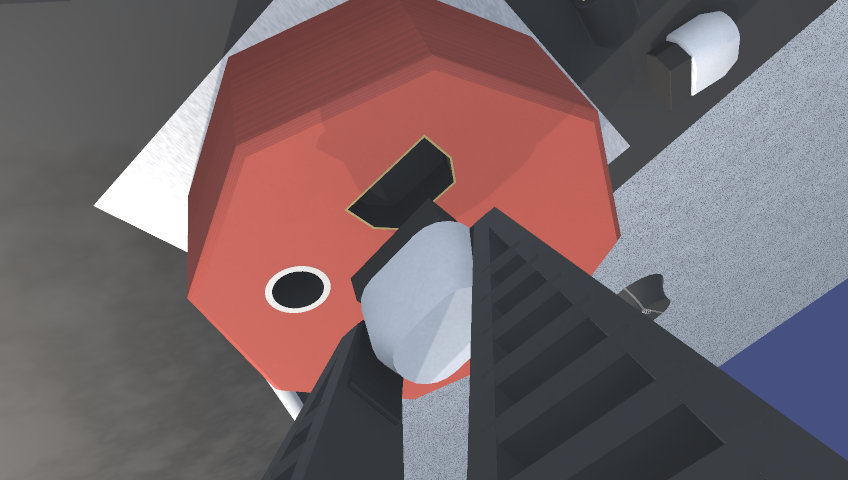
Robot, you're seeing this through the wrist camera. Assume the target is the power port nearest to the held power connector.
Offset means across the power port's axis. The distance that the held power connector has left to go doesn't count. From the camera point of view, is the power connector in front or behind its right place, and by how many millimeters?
Behind, 2 mm
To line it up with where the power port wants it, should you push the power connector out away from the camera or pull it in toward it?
Pull in
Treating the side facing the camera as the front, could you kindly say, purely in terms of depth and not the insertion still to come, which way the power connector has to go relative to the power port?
Toward the front
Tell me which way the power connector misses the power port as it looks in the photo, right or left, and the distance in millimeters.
Left, 4 millimeters
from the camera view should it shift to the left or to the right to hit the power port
to the right
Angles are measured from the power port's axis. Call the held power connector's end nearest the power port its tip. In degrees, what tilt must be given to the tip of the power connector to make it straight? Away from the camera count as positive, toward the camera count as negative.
-10°
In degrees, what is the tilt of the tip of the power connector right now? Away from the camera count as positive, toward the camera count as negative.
+10°
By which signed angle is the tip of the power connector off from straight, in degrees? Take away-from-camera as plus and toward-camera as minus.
+10°
